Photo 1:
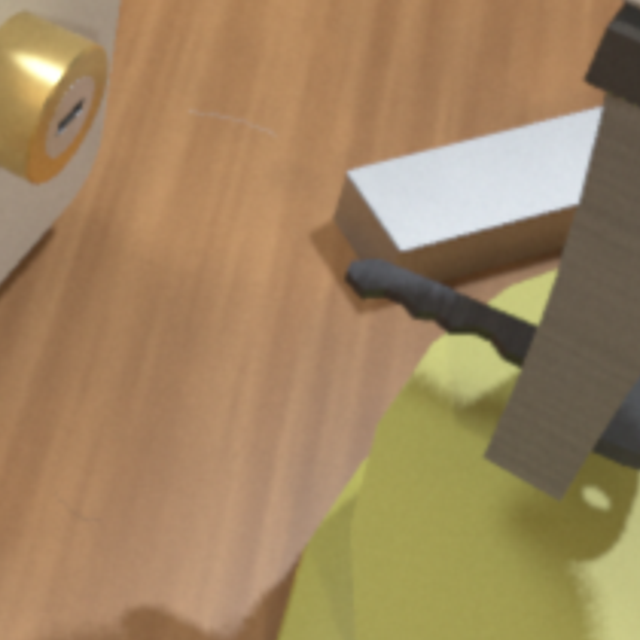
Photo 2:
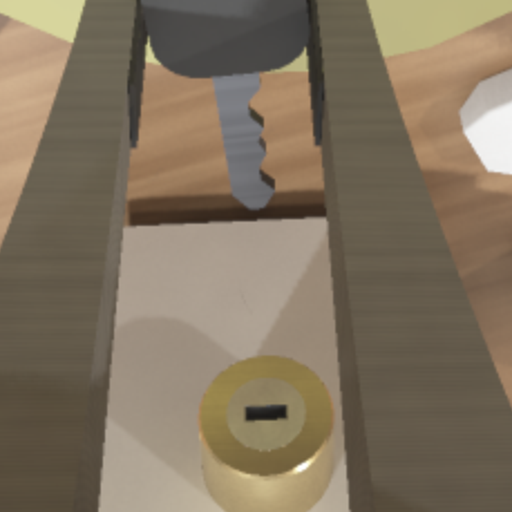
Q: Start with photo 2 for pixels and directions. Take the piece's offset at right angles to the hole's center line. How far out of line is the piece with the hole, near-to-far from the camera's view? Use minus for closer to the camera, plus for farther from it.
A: +2.9 mm
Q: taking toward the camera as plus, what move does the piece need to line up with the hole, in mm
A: +2.9 mm
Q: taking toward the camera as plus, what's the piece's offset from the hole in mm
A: -2.9 mm
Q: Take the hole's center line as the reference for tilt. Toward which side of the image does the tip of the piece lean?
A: Right
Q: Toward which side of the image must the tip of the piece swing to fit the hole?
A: Left
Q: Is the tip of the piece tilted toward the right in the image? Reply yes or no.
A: yes
